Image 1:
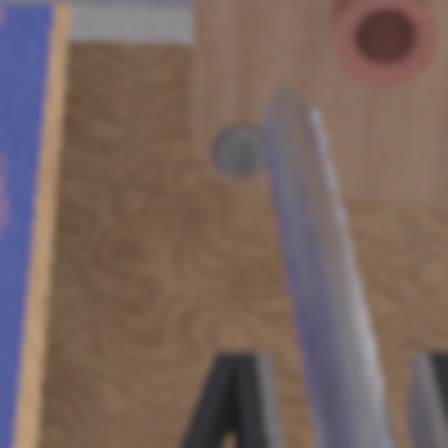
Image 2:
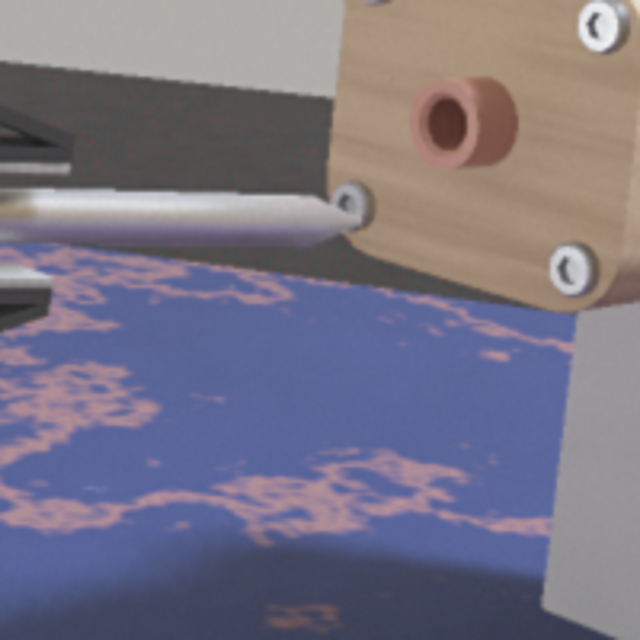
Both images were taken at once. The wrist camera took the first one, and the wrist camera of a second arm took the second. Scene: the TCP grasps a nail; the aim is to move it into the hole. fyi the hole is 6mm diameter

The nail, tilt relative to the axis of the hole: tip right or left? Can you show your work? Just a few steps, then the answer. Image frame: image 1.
Tip at [281, 86]
50 mm back along its center line: [346, 394]
If it were straight, that would be at [284, 396]
The difference has a component of 62.3 px right
At about 14.48 px/mm, that's 62.3 / 14.48 = 4.3 mm
Its rear end leans asin(4.3 / 50) = 5° that way, so its tip points left
Answer: Left
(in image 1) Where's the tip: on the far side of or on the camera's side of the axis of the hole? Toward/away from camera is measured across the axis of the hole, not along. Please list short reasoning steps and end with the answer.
Image 1: tip at [281, 86], hole at [385, 40]
Image 2: tip at [359, 221], hole at [443, 124]
Let g be the gap along the axis, d the offset away from image 1's camera, and s the offset to the right in image 1
s ≈ -10.2 mm
In image 1 it looks 3.0 mm out along the axis: 0.41 g + 0.91 d + 0.06 s = 3.0
In image 2 it looks 9.9 mm out along the axis: 0.67 g - 0.74 d - 0.08 s = 9.9
Solving: g = 12.0 mm, d = -1.4 mm
Answer: Camera's side
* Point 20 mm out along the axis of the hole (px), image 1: [397, 131]
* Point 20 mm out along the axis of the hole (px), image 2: [318, 133]
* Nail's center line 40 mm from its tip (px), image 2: [83, 217]
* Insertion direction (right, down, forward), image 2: [0.72, -0.07, 0.69]
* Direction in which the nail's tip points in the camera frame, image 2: [0.72, 0.02, 0.70]
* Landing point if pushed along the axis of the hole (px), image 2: [433, 213]
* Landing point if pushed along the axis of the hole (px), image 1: [281, 34]
